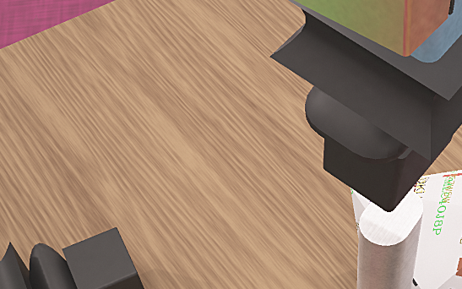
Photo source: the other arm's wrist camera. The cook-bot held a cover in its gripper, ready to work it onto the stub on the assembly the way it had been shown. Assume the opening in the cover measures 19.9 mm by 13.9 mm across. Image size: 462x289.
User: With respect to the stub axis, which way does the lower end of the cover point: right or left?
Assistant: Left

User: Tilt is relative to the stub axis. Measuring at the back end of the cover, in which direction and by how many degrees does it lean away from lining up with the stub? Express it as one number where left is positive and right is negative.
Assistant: -4°
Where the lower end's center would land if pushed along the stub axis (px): [382, 225]
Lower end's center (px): [388, 152]

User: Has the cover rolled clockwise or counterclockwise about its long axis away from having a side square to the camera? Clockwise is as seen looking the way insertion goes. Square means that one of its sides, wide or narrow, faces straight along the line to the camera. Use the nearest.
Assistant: Clockwise
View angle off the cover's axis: 33°

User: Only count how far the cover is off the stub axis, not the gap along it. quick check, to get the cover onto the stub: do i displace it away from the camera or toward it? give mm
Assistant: away from the camera, 3.4 mm

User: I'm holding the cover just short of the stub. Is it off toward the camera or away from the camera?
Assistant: It's off toward the camera.

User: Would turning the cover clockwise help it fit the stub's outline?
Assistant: No.

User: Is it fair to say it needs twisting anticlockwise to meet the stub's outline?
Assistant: Yes

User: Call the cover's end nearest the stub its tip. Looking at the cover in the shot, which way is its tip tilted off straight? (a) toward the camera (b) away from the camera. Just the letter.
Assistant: b
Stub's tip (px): [391, 215]
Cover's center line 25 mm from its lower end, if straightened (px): [395, 62]
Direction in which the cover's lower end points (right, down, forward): [-0.08, 0.47, 0.88]
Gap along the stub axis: 26.6 mm
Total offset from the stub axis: 3.9 mm
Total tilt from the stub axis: 9°
